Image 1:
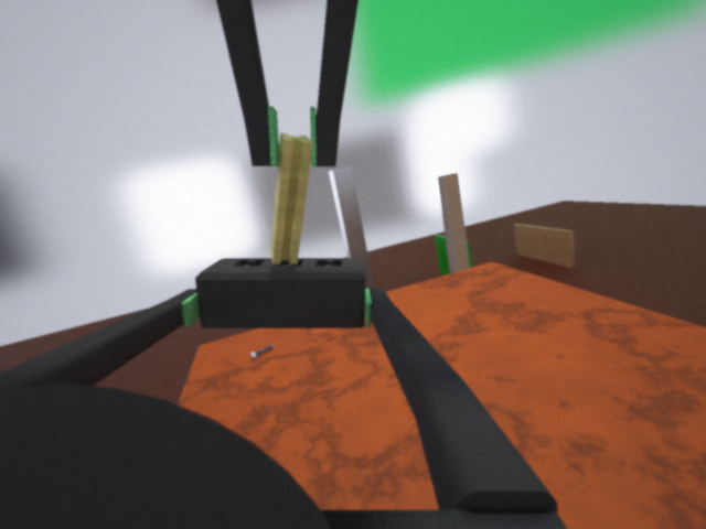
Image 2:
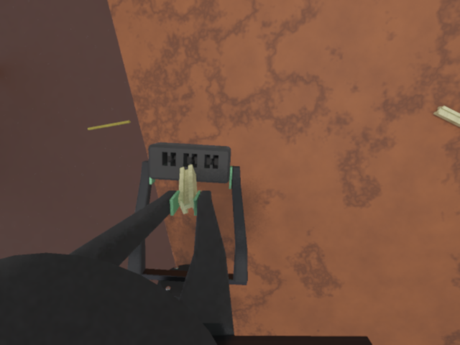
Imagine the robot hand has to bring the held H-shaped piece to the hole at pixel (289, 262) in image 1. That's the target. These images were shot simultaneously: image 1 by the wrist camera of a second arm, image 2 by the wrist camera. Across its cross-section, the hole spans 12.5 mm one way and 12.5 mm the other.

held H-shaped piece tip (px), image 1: [283, 258]
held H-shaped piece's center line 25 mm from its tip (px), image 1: [288, 208]
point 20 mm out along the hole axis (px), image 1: [287, 221]
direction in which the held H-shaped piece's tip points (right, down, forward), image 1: [-0.19, 0.86, 0.48]
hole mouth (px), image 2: [190, 160]
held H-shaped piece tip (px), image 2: [188, 171]
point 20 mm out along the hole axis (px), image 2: [185, 164]
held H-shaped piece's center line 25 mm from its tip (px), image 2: [188, 185]
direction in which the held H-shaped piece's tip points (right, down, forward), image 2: [-0.16, -0.46, 0.88]
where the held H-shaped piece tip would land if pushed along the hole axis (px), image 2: [188, 170]
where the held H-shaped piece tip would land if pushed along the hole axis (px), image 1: [283, 267]

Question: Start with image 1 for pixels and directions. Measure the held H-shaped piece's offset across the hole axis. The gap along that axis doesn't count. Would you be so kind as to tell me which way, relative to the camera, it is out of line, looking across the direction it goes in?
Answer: Toward the camera

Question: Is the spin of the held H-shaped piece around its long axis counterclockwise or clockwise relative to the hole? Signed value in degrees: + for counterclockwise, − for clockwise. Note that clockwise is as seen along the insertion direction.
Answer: 19

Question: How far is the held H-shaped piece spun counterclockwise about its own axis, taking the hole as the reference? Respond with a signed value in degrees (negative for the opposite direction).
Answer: 19

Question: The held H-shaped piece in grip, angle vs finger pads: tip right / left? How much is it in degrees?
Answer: left, 10°

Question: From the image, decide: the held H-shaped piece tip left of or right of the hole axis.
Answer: left

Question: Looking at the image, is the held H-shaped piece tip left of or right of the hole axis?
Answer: left

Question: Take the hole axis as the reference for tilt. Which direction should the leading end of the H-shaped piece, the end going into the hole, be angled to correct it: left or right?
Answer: right

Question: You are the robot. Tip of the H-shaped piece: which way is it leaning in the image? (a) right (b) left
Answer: b

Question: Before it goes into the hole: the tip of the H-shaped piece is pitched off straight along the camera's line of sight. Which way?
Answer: Away from the lens

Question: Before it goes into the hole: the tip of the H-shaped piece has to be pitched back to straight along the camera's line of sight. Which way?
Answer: Toward the lens
